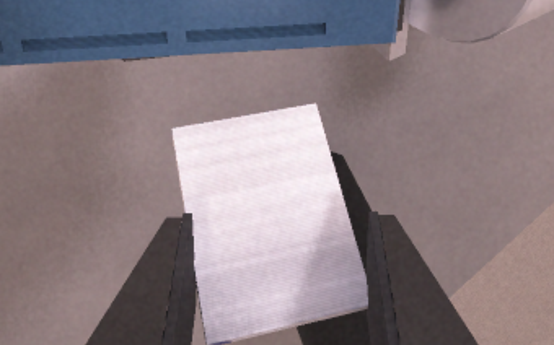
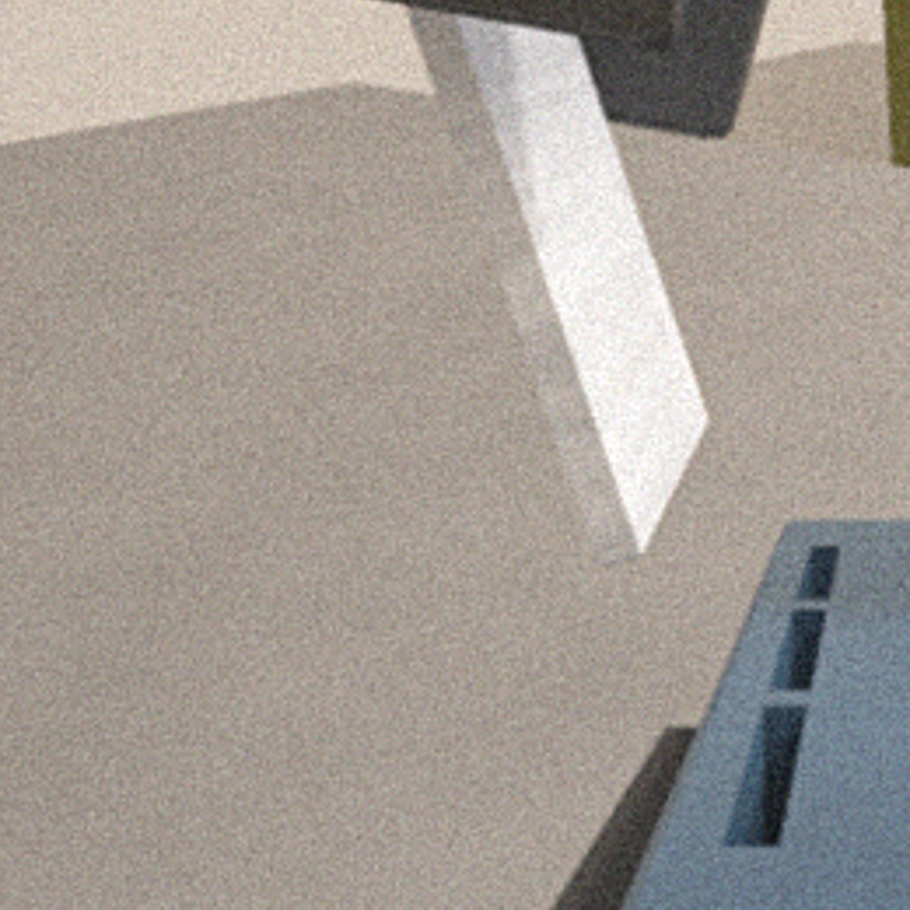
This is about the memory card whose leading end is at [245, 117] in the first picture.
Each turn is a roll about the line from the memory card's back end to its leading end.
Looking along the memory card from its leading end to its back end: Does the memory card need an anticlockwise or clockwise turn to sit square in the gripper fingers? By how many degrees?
clockwise, 6.3 degrees

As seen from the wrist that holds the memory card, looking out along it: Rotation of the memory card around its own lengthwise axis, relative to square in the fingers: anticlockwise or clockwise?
clockwise
